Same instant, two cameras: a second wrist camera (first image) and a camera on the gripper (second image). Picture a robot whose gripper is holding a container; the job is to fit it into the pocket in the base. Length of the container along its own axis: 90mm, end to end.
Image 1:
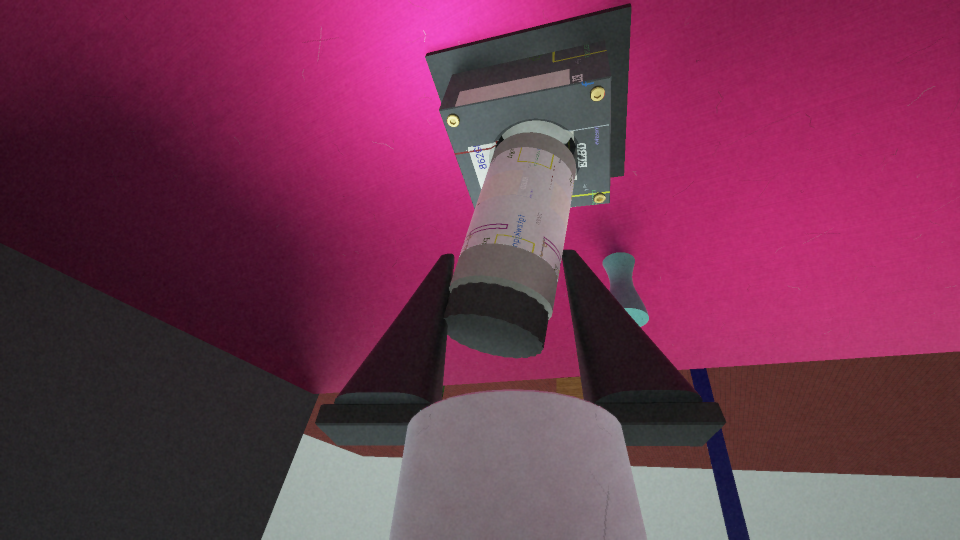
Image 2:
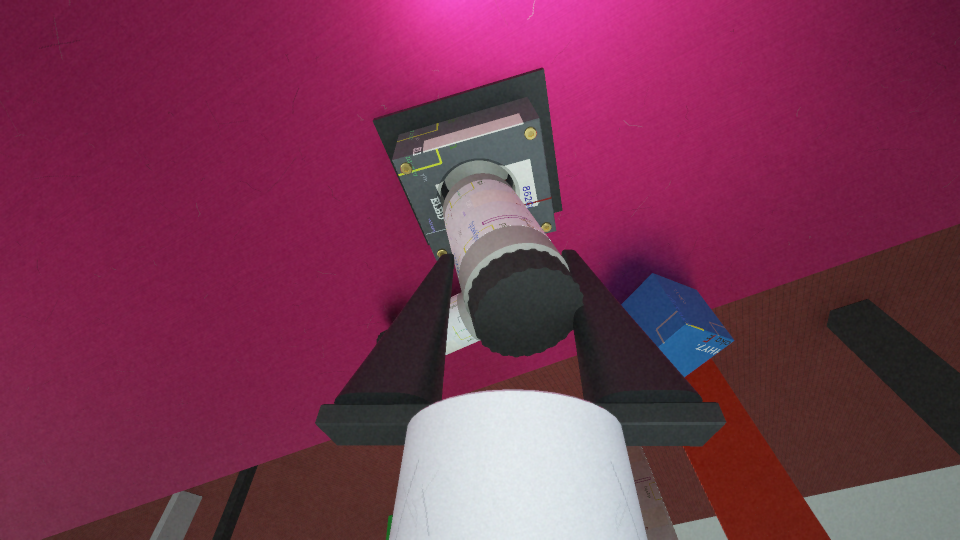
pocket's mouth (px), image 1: [534, 161]
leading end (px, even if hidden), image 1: [533, 164]
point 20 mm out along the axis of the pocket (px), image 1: [532, 188]
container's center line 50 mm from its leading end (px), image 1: [512, 249]
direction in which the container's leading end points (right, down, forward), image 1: [0.24, -0.84, 0.49]
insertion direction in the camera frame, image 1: [0.13, -0.79, 0.60]
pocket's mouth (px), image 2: [478, 198]
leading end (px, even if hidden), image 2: [479, 208]
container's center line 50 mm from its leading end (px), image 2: [501, 256]
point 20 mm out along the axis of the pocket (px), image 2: [481, 218]
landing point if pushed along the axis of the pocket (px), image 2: [479, 203]
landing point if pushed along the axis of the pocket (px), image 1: [534, 157]
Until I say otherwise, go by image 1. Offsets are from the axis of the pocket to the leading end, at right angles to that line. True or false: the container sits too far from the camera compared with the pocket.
False
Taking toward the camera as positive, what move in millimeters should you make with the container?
-2.7 mm
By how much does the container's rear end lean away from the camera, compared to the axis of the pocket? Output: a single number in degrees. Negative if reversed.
7
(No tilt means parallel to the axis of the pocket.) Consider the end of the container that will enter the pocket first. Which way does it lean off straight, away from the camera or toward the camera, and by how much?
Toward the camera, 7°
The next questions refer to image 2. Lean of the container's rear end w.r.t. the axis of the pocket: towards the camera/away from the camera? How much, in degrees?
towards, 6°
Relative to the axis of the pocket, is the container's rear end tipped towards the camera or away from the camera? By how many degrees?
towards, 6°
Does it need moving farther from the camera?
No.
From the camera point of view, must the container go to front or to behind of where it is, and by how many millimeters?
To front, 2.7 mm
